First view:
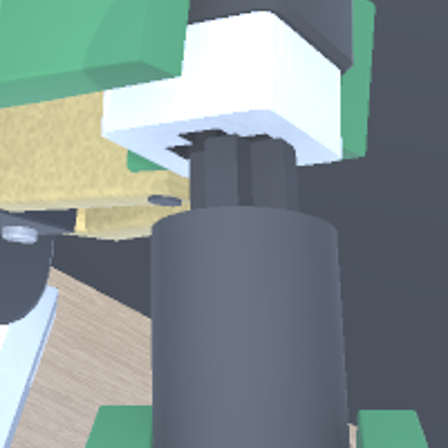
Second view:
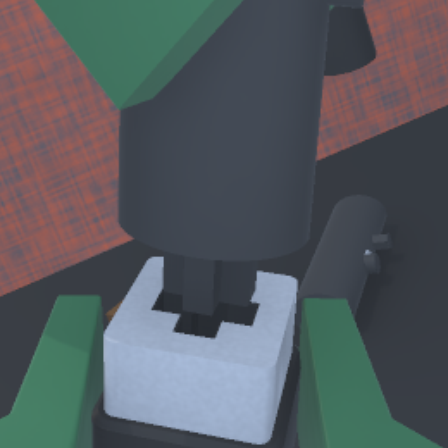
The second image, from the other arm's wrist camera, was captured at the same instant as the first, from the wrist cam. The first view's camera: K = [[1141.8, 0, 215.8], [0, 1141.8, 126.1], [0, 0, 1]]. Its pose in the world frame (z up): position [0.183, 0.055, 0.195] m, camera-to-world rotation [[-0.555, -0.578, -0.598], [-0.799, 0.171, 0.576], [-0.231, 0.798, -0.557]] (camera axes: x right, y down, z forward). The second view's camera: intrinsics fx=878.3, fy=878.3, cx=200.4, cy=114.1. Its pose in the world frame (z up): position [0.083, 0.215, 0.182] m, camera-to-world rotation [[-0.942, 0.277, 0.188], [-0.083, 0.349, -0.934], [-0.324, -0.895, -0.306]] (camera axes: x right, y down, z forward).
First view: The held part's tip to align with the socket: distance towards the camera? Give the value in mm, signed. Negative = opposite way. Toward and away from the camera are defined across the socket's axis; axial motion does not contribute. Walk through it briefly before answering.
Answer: The first view: tip at (242, 149), socket at (224, 147)
The second view: tip at (209, 292), socket at (206, 306)
Let g be the gap along the axis, d the offset away from the first view's camera, and s the offset to the right in the first view
s ≈ 1.8 mm
In the first view it looks 0.2 mm out along the axis: 0.96 g + 0.29 d = 0.2
In the second view it looks 0.3 mm across the axis (right is positive): 0.77 d + 0.64 s = 0.3
Solving: g = 0.5 mm, d = -1.1 mm
=> -1.1

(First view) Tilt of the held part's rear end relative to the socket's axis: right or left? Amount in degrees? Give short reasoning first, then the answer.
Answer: Tip at (242, 149)
20 mm back along its center line: (248, 340)
If it were straight, that would be at (239, 340)
The difference has a component of 9.2 px right
At about 10.01 px/mm, that's 9.2 / 10.01 = 0.9 mm
Its rear end leans asin(0.9 / 20) = 3° that way, so its tip points left
=> 3 deg right

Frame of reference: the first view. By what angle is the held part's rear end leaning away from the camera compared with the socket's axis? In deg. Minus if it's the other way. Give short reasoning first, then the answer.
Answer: Tip at (242, 149)
20 mm back along its center line: (248, 340)
If it were straight, that would be at (239, 340)
The difference has a component of 0.6 px towards the camera
At about 1.31 px/mm, that's 0.6 / 1.31 = 0.5 mm
Its rear end leans asin(0.5 / 20) = 1° that way, so its tip points away from the camera
=> -1

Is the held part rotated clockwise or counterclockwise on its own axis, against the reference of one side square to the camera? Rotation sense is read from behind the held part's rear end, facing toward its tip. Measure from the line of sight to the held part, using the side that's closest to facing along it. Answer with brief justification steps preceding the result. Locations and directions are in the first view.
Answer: Across its tip, its midline runs from (198, 157) to (286, 141)
Square to the camera, that would run from (193, 151) to (290, 147)
So it's rolled about 24° counterclockwise
=> Counterclockwise

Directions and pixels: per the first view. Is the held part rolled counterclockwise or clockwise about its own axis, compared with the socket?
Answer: Clockwise

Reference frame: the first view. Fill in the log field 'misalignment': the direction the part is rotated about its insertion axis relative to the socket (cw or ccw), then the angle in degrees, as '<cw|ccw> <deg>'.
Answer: cw 2

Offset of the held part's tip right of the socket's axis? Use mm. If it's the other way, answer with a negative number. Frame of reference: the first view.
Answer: 1.8

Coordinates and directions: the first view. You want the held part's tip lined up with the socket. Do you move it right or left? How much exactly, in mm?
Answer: 1.8 mm left

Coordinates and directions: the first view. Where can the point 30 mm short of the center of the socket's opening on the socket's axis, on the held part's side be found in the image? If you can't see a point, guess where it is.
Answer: (219, 438)

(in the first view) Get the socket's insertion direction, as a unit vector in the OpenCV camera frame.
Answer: [0.02, -0.95, 0.31]

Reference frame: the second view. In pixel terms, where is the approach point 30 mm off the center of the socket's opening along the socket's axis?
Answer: (215, 66)

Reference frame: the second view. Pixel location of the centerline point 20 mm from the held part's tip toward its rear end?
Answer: (217, 137)

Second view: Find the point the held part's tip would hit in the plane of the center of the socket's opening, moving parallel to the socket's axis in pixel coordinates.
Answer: (208, 296)

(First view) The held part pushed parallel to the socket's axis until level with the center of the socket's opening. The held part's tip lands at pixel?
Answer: (242, 144)
